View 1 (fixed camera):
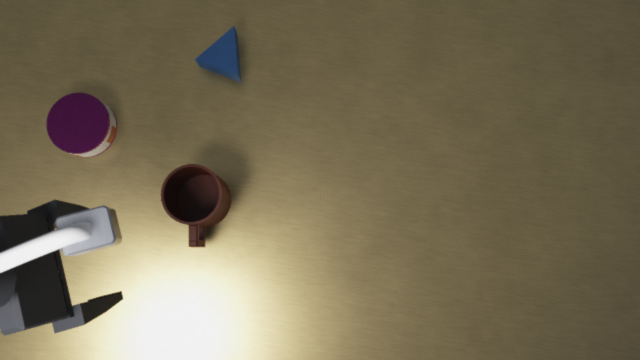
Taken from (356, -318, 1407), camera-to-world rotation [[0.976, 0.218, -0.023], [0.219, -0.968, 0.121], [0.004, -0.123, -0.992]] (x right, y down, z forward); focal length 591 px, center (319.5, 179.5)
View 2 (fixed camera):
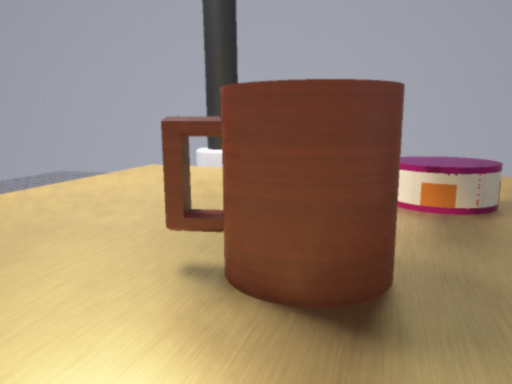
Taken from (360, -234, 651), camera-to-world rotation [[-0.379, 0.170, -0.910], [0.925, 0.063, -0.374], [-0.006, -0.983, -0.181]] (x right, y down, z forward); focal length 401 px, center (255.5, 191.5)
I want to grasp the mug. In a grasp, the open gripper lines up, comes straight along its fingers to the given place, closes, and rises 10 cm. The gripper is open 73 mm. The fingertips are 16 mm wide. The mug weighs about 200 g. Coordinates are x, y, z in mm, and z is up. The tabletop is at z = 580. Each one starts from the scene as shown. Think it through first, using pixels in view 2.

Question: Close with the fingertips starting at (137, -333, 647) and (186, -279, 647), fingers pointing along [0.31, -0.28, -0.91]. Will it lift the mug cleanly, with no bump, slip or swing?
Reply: Open fingertips: (243, 124) and (311, 125)
Their height above the table: 67 mm
Way in: clear.
The fingers overlap it by 21 mm from their tips.
Width at the pads: 8 mm
Once gripped, the pads press on it about 5° from head-on.
Weight: about 200 g
Center of mass: (294, 195)
The pads can hold that.
Answer: Yes.

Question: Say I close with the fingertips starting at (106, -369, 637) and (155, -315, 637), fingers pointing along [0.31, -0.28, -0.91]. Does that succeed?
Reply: Open fingertips: (214, 137) and (260, 143)
Their height above the table: 57 mm
Way in: a finger hits the mug at (283, 93).
Answer: No

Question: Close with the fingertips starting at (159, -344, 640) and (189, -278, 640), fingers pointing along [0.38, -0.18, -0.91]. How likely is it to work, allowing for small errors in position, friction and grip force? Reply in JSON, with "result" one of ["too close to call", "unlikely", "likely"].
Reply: Open fingertips: (210, 136) and (311, 141)
Their height above the table: 60 mm
Way in: clear.
The fingers overlap it by 29 mm from their tips.
Width at the pads: 9 mm
Once gripped, the pads press on it about 10° from head-on.
Weight: about 200 g
Center of mass: (294, 195)
The pads can hold that.
Answer: {"result": "likely"}

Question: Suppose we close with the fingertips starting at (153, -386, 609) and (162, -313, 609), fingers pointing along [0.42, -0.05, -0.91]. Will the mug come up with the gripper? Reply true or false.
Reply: Open fingertips: (157, 186) and (259, 196)
Their height above the table: 29 mm
Way in: a finger hits the mug at (280, 124).
Answer: false

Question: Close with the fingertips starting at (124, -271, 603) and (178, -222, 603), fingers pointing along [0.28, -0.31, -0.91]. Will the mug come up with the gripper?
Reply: Open fingertips: (349, 199) and (446, 230)
Their height above the table: 23 mm
Way in: clear.
Between the pads: nothing. They close 2 mm to the side of it.
Answer: No.

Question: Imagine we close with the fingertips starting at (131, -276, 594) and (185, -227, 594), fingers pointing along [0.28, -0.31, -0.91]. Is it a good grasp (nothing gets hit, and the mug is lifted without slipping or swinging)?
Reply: Open fingertips: (339, 216) and (433, 255)
Their height above the table: 14 mm
Way in: clear.
The fingers overlap it by 14 mm from their tips.
They meet a corner or a slope.
That's too steep for friction to hold.
Answer: No

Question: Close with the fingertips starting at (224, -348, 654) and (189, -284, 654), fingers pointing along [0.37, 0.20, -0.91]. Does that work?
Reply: Open fingertips: (125, 110) and (298, 109)
Their height above the table: 74 mm
Way in: clear.
The fingers overlap it by 14 mm from their tips.
Width at the pads: 5 mm
Once gripped, the pads press on it about 10° from head-on.
Weight: about 200 g
Center of mass: (294, 195)
The pads can hold that.
Answer: Yes
